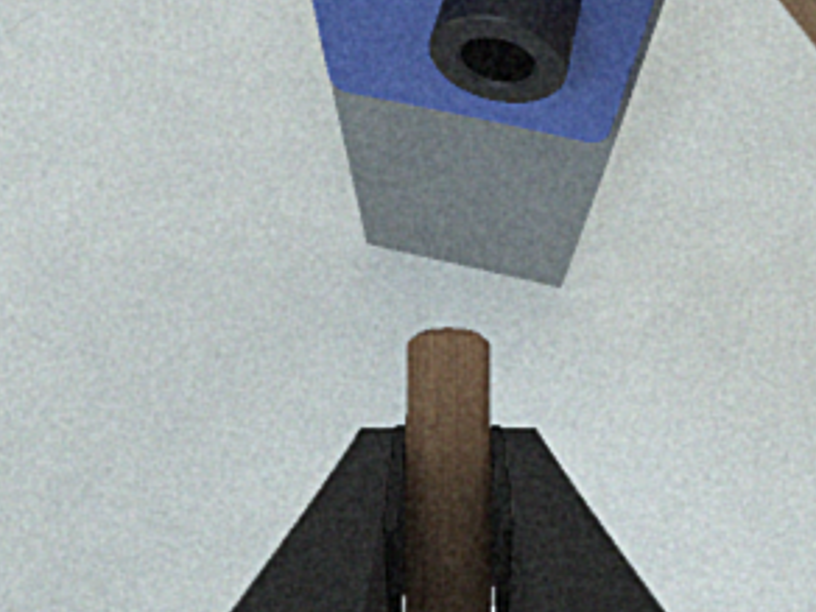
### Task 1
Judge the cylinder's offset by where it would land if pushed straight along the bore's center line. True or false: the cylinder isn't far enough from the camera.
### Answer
False
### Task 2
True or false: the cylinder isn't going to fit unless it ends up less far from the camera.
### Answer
True
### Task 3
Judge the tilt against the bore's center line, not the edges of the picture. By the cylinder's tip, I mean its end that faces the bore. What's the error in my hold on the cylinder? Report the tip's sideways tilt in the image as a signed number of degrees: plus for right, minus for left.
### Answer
-14°
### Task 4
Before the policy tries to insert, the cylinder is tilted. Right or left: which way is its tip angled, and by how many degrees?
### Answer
Left, 14 degrees
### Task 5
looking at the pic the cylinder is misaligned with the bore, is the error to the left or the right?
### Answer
to the right
